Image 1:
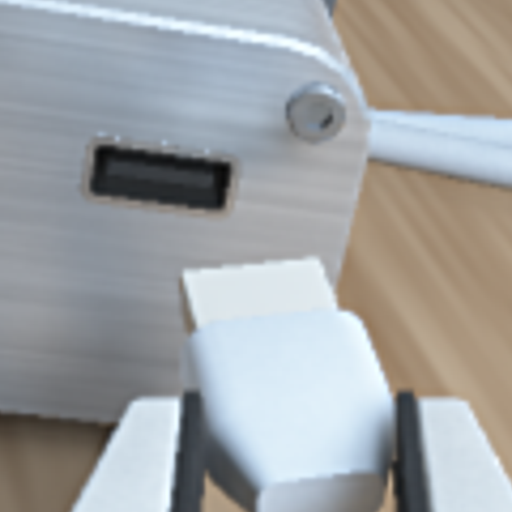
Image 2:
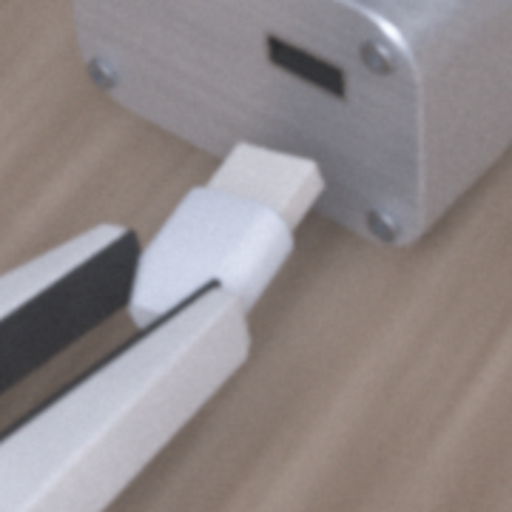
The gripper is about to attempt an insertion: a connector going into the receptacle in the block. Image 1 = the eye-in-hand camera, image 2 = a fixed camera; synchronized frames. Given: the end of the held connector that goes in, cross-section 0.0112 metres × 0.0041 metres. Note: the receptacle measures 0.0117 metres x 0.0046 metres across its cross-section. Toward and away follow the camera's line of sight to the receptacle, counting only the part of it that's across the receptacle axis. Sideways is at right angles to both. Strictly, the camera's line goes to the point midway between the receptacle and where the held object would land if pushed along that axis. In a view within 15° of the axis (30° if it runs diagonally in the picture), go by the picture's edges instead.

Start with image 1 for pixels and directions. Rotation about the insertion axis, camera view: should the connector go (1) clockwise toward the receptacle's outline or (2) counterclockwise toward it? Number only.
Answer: 1

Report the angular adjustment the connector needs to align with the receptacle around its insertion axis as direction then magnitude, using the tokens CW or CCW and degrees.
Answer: CW 12

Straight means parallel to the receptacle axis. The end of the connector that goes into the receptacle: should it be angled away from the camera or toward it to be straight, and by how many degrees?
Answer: Away from the camera, 9°

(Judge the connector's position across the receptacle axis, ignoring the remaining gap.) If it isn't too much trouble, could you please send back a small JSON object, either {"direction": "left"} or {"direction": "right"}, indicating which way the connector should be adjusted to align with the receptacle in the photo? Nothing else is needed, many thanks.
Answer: {"direction": "left"}

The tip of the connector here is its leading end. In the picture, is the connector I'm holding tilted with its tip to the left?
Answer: Yes

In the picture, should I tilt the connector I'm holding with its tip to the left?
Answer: No

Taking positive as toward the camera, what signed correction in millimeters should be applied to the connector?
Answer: +4.4 mm

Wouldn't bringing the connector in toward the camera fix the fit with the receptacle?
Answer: Yes

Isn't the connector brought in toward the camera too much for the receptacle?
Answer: No
